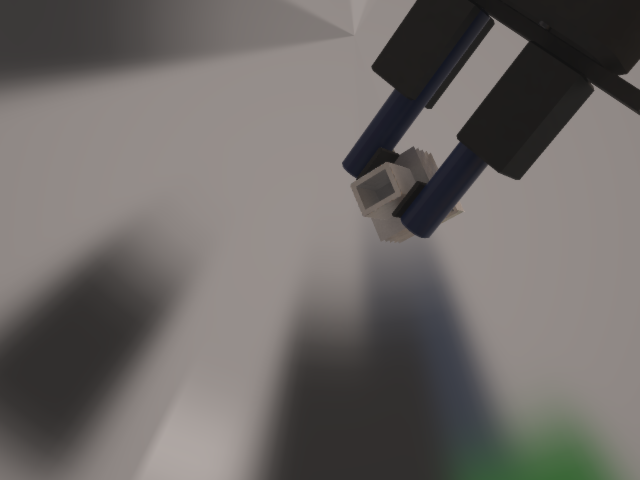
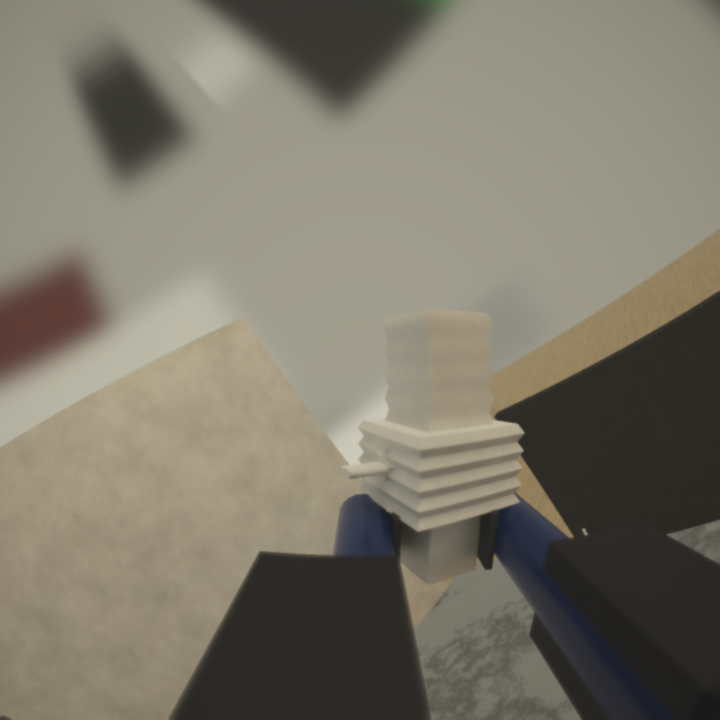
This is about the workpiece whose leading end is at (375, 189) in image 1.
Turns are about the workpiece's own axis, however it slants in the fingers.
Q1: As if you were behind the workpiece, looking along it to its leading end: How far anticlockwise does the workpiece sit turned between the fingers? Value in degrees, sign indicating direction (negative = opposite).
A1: 23

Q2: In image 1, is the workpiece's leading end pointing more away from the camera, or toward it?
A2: Toward

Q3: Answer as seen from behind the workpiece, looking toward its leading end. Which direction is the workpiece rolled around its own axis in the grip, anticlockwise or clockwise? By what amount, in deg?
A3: Anticlockwise, 23°

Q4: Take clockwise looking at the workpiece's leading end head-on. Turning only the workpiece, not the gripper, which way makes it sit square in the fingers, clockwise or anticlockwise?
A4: Anticlockwise

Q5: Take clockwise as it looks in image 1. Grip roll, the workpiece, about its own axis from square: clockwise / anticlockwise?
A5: Clockwise
